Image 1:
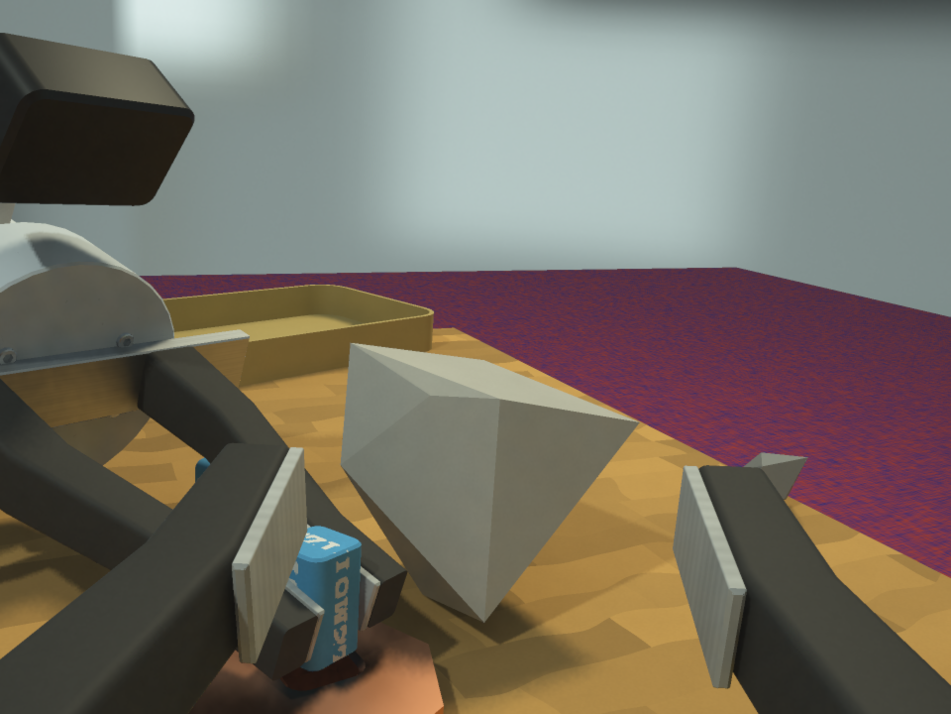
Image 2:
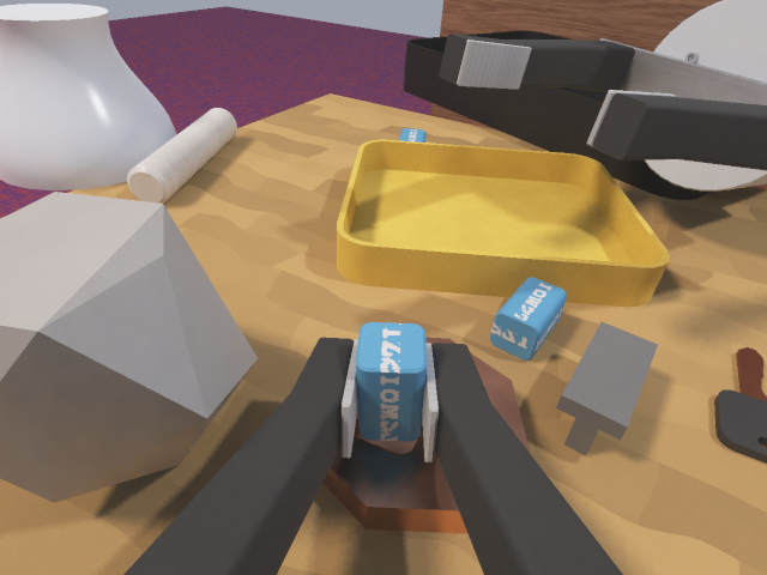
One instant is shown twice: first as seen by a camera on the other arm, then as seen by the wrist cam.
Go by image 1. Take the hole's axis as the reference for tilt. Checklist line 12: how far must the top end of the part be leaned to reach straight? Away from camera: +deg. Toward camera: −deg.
-3°

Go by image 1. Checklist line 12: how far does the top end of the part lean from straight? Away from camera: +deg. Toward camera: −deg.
3°

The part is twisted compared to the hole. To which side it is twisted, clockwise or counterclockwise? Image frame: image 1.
Counterclockwise

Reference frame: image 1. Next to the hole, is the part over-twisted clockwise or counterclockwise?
counterclockwise

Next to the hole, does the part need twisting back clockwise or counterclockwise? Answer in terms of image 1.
clockwise

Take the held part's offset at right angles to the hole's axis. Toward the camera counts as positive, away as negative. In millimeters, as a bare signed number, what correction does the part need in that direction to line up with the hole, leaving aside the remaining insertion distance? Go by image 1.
1

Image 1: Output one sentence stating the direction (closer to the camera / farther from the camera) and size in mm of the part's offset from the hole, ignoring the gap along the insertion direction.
The part is 1 mm farther from the camera.
